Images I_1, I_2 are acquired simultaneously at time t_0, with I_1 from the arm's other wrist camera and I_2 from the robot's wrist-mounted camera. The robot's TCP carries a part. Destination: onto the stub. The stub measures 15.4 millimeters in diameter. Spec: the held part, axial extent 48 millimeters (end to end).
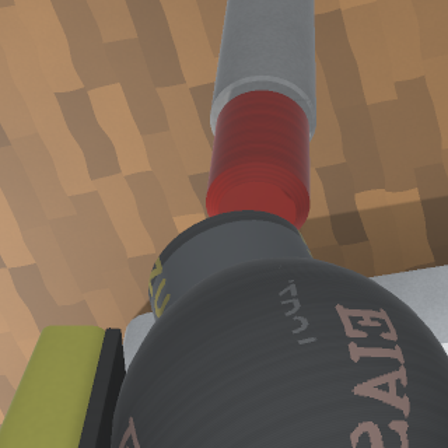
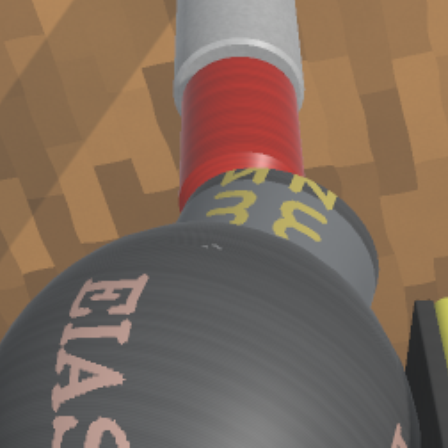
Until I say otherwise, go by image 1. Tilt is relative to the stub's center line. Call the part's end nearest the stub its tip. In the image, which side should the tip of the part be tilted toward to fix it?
Right
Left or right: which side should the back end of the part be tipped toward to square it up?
Left
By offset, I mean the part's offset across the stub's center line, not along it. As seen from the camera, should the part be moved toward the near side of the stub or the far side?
near
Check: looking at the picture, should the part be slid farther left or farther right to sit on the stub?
Farther right
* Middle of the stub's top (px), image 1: (257, 213)
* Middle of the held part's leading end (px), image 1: (229, 274)
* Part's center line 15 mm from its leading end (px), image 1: (259, 353)
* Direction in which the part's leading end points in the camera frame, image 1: [-0.31, -0.51, 0.80]
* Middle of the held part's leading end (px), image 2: (277, 250)
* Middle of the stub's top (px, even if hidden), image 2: (243, 213)
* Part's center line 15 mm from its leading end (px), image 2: (238, 347)
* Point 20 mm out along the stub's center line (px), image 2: (247, 342)
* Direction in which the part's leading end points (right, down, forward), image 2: [0.30, -0.46, 0.83]
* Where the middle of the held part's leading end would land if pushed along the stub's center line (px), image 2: (273, 193)
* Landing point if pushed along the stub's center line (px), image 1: (233, 229)
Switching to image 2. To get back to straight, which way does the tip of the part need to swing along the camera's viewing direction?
Toward the camera
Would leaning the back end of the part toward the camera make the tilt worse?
Yes
